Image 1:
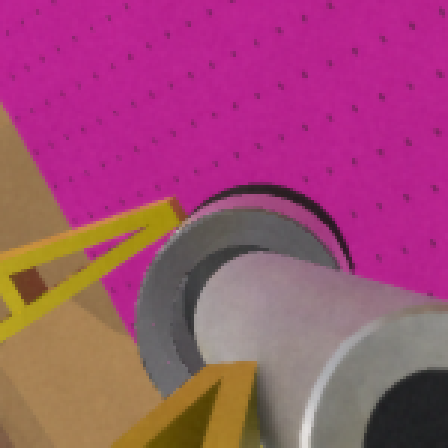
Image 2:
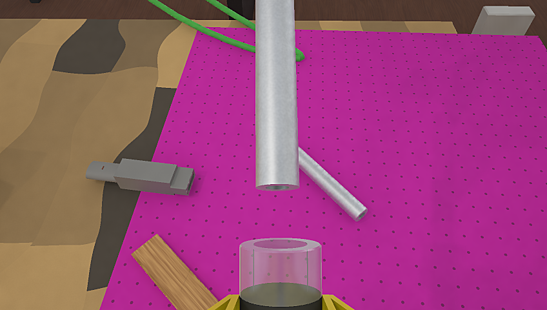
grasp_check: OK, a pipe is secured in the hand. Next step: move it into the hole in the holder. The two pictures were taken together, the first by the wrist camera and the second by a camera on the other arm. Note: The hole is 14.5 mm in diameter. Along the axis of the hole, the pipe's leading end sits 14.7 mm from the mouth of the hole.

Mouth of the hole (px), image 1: (244, 320)
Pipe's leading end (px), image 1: (261, 321)
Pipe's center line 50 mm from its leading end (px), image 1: (331, 371)
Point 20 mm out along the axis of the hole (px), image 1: (228, 361)
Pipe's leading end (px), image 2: (277, 187)
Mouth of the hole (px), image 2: (280, 243)
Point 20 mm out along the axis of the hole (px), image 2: (279, 168)
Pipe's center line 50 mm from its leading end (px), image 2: (275, 27)
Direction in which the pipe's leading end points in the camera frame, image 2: [0.01, 0.97, -0.25]
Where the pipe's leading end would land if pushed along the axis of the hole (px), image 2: (277, 241)
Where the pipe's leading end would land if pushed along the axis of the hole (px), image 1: (270, 294)

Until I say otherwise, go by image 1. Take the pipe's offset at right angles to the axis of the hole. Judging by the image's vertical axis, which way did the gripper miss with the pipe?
Up

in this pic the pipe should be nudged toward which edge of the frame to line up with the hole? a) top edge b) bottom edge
b

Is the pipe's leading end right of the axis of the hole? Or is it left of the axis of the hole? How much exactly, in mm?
Right, 3 mm

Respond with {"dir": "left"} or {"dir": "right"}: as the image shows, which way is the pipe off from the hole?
{"dir": "right"}

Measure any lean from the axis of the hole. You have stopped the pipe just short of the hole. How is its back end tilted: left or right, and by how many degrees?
Right, 8°

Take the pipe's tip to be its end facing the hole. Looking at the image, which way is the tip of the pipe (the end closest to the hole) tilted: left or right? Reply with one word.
left

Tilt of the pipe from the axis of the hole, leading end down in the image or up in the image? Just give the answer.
Down

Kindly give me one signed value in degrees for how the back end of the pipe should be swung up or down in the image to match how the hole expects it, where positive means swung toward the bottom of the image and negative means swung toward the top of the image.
+6°

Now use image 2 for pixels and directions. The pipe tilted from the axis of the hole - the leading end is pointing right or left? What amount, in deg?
Right, 1°
